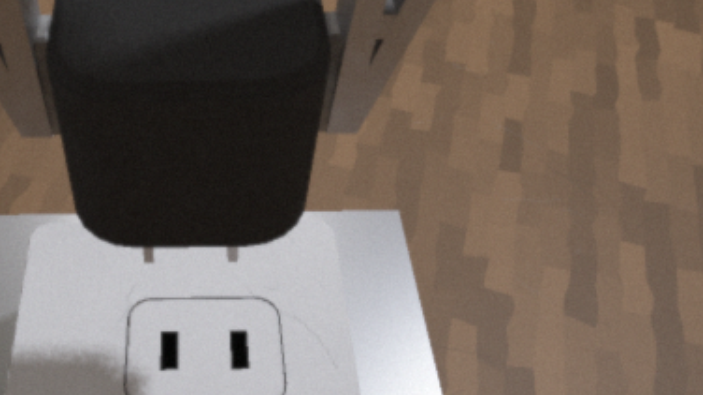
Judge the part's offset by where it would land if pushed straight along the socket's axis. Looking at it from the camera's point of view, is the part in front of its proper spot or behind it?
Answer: behind

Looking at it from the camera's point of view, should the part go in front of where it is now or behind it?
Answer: front

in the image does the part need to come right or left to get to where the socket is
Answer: right

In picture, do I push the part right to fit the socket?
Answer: Yes

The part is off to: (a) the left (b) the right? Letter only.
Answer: a
